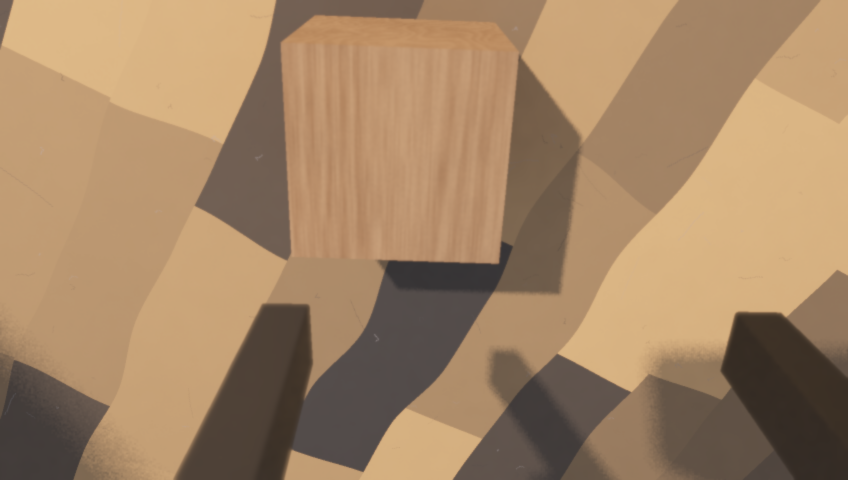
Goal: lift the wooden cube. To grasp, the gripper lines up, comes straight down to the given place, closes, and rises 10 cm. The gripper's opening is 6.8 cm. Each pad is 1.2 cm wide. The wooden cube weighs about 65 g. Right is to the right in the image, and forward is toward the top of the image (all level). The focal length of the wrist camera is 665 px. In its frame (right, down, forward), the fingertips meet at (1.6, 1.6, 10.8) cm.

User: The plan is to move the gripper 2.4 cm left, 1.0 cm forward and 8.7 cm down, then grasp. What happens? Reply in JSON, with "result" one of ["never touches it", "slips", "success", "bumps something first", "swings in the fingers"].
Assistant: {"result": "success"}

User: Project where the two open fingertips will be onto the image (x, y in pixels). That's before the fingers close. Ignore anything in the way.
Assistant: (270, 131) and (517, 136)

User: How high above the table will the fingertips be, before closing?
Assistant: 0.7 cm

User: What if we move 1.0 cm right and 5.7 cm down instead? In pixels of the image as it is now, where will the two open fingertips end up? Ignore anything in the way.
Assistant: (387, 204) and (668, 210)

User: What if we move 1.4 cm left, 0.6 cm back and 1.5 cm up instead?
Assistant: (202, 426) and (664, 433)

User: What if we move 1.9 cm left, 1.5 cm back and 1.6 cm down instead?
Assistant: (231, 358) and (581, 363)

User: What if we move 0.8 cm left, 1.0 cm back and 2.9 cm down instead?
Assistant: (296, 301) and (620, 307)
